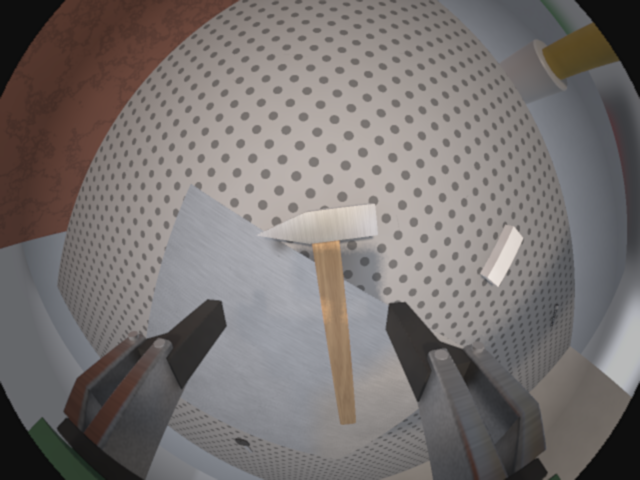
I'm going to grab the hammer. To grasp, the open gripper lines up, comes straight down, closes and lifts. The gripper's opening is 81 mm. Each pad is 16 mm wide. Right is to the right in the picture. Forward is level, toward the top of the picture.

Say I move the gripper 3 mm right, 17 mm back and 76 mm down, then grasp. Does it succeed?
Yes.

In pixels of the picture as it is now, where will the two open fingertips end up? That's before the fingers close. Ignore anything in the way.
[267, 287] and [364, 287]

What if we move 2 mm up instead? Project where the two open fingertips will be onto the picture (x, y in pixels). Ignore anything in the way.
[223, 315] and [387, 318]

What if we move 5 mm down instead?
[228, 309] and [384, 311]

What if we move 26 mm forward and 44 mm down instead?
[247, 245] and [371, 245]

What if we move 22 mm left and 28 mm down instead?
[212, 289] and [338, 294]

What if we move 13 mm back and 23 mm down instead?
[242, 314] and [374, 316]

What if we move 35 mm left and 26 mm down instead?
[195, 289] and [316, 295]

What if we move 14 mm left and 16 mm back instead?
[208, 336] and [357, 344]

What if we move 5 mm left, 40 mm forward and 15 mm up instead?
[186, 242] and [393, 241]
